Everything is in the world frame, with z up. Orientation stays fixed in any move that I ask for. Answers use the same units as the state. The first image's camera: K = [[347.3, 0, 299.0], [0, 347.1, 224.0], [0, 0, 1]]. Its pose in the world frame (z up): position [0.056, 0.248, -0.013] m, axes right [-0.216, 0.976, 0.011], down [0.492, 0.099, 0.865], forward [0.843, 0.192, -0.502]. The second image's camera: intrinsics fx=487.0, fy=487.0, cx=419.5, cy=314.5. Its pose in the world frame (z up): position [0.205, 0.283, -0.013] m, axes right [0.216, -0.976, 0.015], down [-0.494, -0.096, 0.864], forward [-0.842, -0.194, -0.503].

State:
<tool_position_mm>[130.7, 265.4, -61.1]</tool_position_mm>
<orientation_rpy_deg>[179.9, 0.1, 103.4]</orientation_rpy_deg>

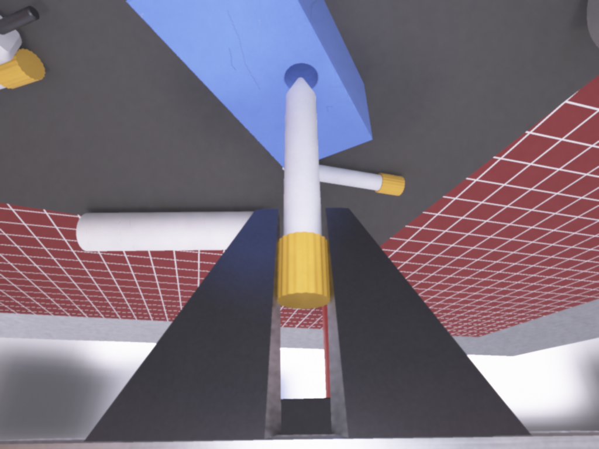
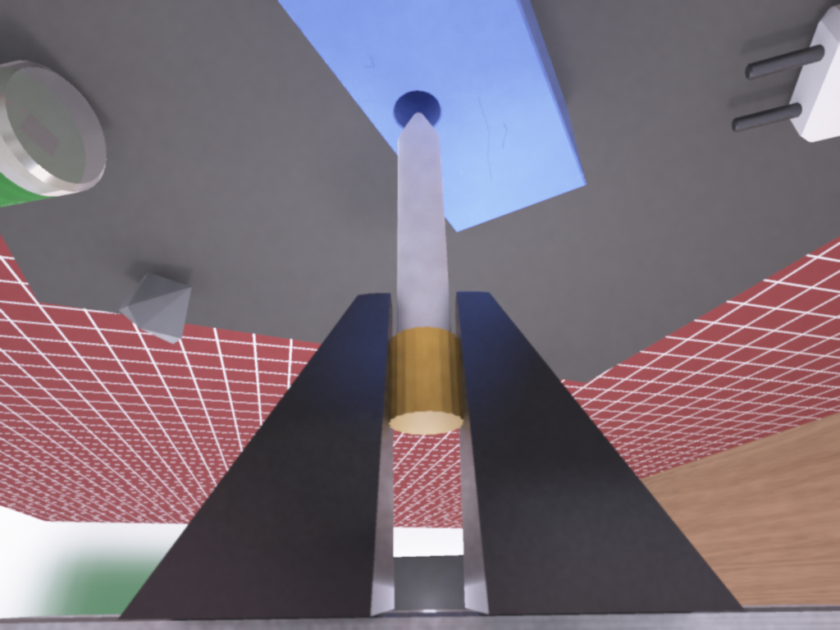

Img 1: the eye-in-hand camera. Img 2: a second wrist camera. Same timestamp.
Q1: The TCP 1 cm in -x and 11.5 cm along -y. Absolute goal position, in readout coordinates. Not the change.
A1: [120.7, 150.4, -61.1]

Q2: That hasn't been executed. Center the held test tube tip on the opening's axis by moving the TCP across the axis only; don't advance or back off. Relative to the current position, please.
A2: [0.3, 0.3, 0.0]

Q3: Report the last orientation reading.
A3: [179.9, 0.1, 103.4]
